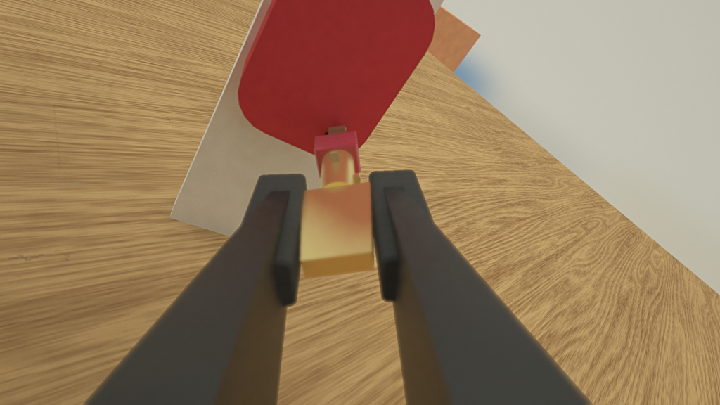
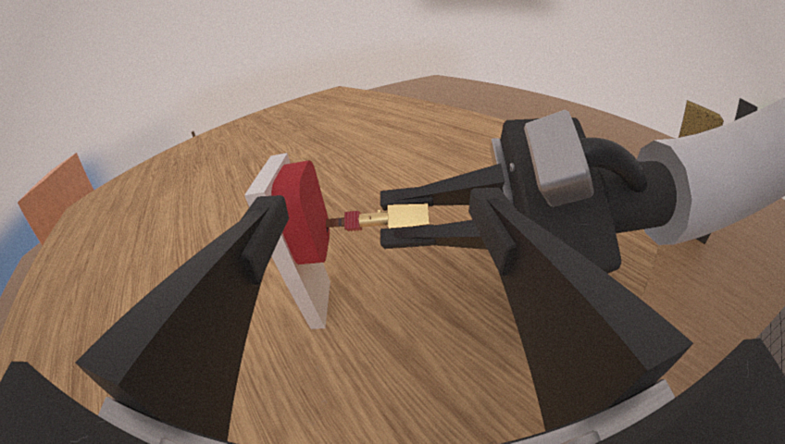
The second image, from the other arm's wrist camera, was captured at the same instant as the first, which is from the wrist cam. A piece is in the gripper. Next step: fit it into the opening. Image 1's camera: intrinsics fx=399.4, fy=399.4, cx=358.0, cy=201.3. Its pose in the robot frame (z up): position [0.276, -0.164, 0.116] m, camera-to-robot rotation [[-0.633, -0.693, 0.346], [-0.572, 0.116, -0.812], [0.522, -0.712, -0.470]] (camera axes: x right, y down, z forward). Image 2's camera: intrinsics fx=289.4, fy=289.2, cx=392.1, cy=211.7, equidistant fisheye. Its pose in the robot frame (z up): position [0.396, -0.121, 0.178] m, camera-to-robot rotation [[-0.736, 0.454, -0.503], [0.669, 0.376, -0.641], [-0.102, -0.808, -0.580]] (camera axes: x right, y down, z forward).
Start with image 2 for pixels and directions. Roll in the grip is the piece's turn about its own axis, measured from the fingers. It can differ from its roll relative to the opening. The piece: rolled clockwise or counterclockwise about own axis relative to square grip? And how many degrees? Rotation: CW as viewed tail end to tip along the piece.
Counterclockwise, 6 degrees
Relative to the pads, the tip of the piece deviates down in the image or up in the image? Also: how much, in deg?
0 degrees
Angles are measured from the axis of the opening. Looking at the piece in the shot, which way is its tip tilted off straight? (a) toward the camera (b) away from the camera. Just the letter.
b
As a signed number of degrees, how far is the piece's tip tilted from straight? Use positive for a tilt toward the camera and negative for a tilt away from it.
-9°
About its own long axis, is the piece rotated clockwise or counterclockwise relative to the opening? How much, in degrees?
Counterclockwise, 38 degrees
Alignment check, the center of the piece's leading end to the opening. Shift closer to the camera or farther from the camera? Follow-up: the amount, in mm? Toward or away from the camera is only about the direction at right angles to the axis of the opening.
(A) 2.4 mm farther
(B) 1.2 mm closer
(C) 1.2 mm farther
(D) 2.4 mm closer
A
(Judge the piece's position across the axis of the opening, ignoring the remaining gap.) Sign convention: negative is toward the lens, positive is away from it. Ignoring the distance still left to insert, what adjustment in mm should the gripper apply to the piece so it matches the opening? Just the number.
2.4
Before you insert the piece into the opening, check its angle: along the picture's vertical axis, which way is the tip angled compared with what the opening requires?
Up
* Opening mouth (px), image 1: [330, 140]
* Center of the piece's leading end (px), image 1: [337, 131]
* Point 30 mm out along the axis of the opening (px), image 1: [340, 197]
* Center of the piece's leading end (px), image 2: [326, 223]
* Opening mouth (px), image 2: [327, 228]
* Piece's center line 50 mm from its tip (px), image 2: [403, 216]
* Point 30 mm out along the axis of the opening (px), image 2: [372, 223]
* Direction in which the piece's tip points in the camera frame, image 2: [-0.98, 0.09, 0.17]
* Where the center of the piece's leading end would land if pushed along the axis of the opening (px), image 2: [325, 223]
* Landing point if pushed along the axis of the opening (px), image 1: [337, 130]
